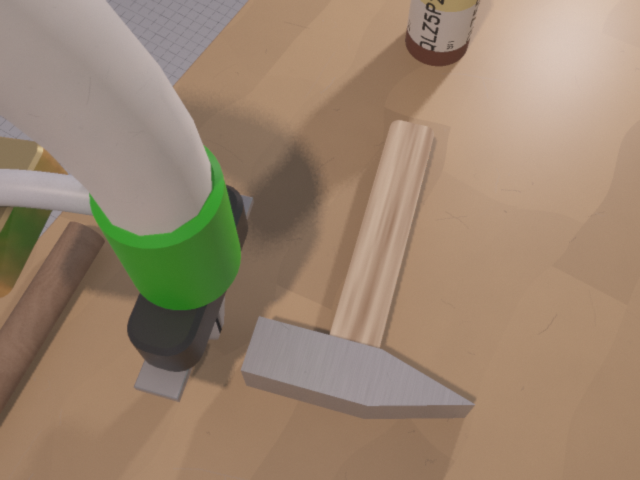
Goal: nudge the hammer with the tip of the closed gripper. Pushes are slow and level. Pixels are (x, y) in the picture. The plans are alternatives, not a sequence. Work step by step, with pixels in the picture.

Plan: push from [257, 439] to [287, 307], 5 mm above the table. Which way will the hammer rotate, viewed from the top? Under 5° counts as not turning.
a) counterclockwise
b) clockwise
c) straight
Center of mass: [341, 363]
Looking along the push, its line passes 37 mm left of the center of mass.
Pushing on the left turns it clockwise.
Answer: b

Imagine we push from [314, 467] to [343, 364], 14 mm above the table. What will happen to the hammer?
Center of mass: [341, 363]
Looking along the push, its line passes 1 mm right of the center of mass.
That leaves almost no lever to turn it.
Answer: It slides along with almost no turn.

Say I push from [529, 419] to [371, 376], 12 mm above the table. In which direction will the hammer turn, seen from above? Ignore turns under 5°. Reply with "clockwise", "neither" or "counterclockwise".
Center of mass: [341, 363]
Looking along the push, its line passes 1 mm left of the center of mass.
The fingertip meets that side 74° from head-on, so it slides along it, and the force ends up left of the center of mass.
That turns it clockwise.
Answer: clockwise

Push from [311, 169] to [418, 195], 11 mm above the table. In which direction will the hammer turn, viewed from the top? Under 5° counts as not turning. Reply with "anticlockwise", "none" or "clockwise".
Center of mass: [341, 363]
Looking along the push, its line passes 115 mm left of the center of mass.
Pushing on the left turns it clockwise.
Answer: clockwise

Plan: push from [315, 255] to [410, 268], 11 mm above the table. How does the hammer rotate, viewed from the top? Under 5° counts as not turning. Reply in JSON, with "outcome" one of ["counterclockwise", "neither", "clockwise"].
Center of mass: [341, 363]
Looking along the push, its line passes 63 mm left of the center of mass.
Pushing on the left turns it clockwise.
Answer: {"outcome": "clockwise"}
